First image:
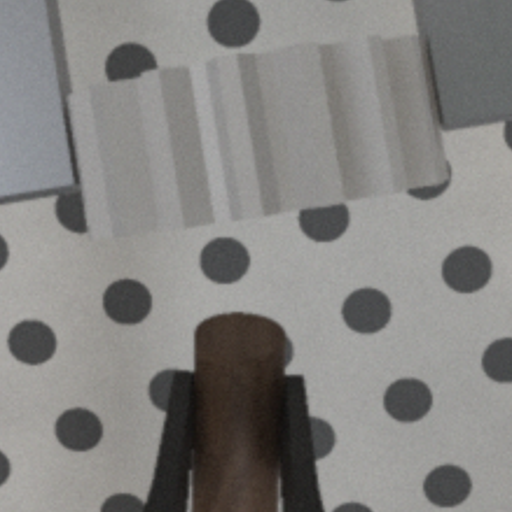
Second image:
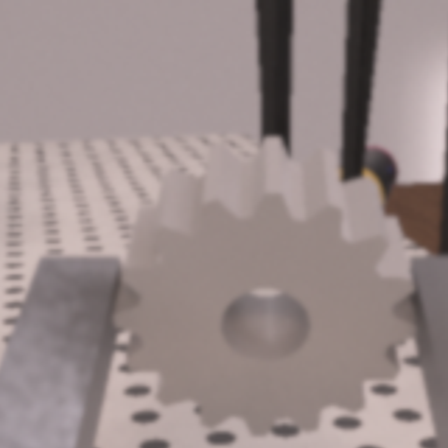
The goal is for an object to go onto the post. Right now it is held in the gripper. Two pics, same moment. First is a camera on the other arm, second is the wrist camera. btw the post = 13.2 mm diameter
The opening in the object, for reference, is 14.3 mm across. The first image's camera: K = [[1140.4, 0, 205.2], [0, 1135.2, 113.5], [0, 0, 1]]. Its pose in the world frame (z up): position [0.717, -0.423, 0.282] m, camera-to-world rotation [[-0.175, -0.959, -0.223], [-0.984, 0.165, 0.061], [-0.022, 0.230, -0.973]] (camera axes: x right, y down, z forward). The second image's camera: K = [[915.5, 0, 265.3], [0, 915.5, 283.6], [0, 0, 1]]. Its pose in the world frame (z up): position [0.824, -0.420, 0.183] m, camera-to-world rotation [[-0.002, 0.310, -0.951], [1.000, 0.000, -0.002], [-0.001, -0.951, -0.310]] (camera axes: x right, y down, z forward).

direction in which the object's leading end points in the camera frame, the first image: [0.16, 0.98, -0.06]
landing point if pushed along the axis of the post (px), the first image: x=262, y=348
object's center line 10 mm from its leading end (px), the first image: x=255, y=135
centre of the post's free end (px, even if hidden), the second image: x=301, y=261
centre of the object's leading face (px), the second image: x=265, y=262
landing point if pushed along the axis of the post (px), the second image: x=286, y=240
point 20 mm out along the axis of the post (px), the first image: x=244, y=205
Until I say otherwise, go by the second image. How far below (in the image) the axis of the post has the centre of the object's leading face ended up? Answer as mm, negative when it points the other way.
-4.0
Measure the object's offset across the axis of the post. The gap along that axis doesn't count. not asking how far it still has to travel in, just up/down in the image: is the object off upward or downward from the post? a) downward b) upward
b
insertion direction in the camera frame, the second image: [0.20, -0.22, 0.95]
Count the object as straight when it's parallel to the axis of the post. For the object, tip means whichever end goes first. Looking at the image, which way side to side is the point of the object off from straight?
Left
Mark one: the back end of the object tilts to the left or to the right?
right
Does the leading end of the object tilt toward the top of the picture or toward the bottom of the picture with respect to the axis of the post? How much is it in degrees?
21.0° up
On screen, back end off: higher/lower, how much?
Lower, 21.0°
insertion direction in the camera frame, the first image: [-0.02, 0.95, 0.31]
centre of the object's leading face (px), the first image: x=267, y=208
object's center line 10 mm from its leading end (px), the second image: x=265, y=294
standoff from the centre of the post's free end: 21.2 mm
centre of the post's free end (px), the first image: x=240, y=334
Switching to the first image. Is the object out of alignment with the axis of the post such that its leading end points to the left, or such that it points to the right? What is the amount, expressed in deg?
11.6° right
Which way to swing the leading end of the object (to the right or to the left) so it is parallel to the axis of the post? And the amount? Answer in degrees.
11.6° left
